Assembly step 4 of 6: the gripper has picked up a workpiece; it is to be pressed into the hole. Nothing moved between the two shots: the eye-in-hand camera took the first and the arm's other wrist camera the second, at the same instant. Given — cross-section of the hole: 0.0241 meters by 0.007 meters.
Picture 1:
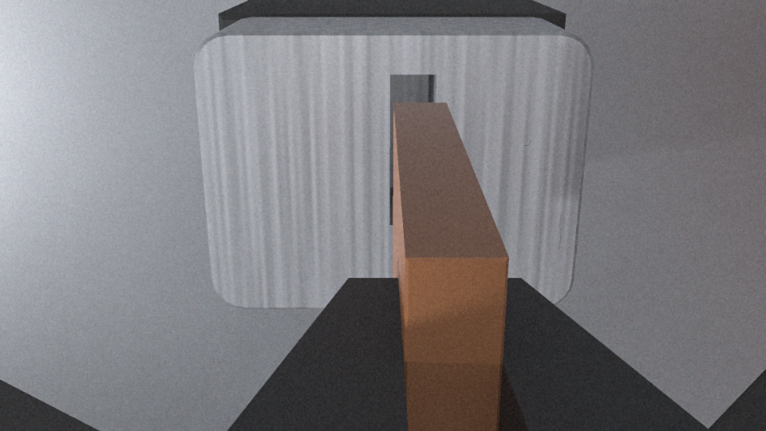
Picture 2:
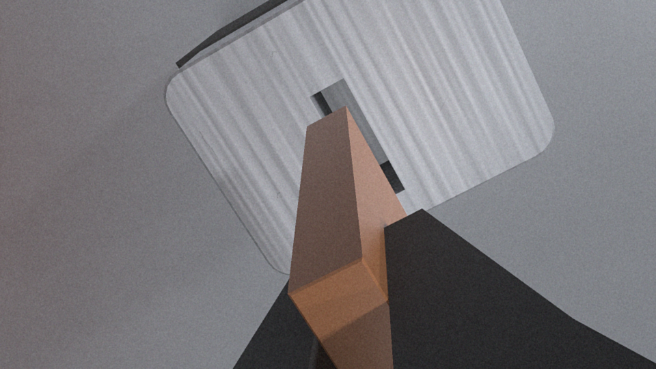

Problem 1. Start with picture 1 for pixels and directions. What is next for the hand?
It's lined up and straight, so guide it straight in.
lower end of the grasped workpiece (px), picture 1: [418, 192]
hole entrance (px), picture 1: [412, 152]
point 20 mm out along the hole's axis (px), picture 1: [417, 192]
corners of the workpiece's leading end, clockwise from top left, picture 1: [393, 102], [446, 102], [441, 274], [392, 275]
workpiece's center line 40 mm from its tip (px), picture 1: [441, 345]
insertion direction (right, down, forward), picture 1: [0.00, -0.34, 0.94]
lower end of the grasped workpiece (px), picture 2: [363, 181]
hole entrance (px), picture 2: [358, 144]
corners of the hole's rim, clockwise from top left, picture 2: [309, 96], [343, 77], [405, 189], [372, 206]
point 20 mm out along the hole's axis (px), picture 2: [364, 181]
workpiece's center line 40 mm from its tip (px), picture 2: [385, 322]
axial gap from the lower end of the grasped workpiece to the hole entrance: 19.6 mm
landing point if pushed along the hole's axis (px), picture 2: [358, 144]
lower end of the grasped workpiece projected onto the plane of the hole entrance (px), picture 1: [412, 152]

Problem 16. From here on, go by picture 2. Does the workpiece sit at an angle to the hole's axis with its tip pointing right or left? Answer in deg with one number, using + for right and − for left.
0
